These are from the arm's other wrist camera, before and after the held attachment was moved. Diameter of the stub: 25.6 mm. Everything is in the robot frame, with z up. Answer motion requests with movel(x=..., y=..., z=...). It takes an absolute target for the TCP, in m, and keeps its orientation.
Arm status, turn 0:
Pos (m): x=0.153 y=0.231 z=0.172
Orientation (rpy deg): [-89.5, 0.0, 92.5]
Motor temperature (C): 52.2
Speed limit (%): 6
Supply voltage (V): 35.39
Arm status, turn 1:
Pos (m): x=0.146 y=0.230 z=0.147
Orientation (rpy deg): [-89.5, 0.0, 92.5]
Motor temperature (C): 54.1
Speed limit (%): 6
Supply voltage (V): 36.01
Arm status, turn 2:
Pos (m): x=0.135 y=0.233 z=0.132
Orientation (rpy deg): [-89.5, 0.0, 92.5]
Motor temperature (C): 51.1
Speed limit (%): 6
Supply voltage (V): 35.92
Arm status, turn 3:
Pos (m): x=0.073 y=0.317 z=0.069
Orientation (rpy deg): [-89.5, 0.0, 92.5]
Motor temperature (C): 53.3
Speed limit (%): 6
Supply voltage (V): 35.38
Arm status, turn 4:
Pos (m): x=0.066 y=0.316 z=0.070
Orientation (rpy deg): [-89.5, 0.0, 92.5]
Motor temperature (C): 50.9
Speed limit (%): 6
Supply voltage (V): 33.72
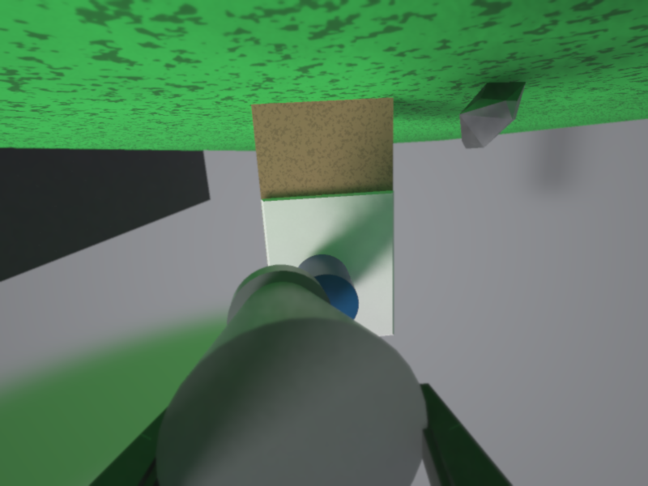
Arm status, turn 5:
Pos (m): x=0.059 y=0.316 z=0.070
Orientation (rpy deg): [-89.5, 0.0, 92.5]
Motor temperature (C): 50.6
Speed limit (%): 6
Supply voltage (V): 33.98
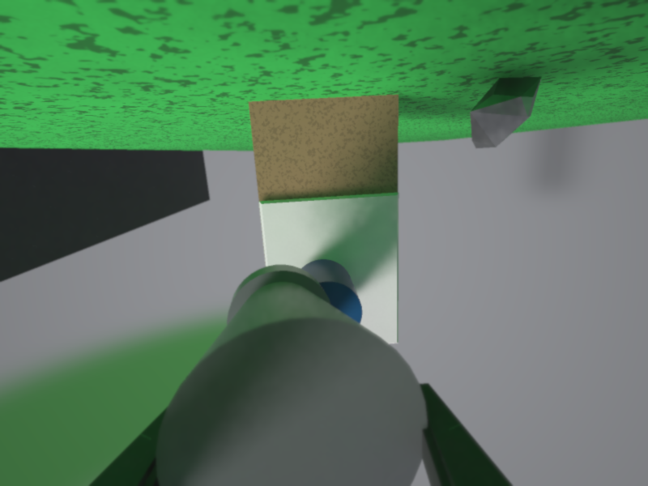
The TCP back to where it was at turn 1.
movel(x=0.146, y=0.230, z=0.147)
